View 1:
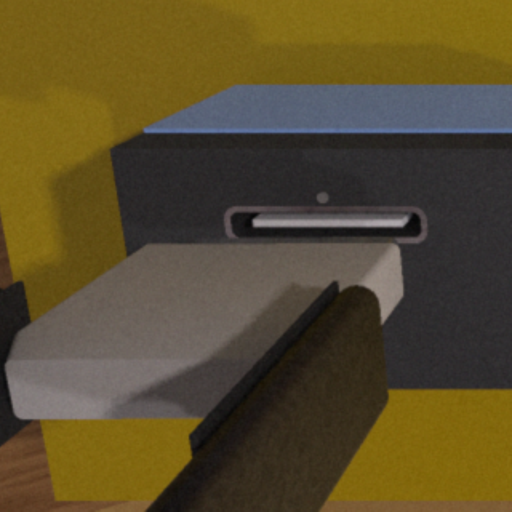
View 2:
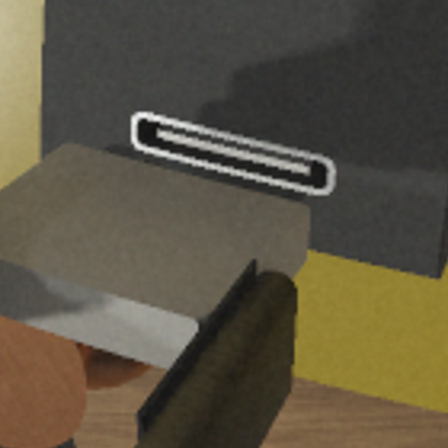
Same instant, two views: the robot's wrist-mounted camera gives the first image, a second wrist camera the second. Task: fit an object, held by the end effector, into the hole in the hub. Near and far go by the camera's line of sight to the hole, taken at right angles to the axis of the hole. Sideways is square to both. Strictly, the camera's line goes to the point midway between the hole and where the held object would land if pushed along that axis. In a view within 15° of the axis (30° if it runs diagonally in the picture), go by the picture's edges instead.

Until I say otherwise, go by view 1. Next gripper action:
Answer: It's lined up and straight, so slide it straight in.
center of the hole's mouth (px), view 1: (326, 224)
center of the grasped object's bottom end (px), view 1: (299, 248)
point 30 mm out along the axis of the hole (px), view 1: (242, 301)
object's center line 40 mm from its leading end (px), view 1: (163, 375)
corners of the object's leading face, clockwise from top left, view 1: (197, 237), (398, 236), (400, 260), (200, 261)
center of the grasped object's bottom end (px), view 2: (204, 179)
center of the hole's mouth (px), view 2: (229, 153)
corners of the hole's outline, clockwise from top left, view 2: (137, 116), (329, 163), (326, 191), (136, 143)
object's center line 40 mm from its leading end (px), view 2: (83, 299)
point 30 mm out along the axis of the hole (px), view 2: (152, 230)
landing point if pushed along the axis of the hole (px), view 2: (229, 154)
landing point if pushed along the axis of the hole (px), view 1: (325, 224)
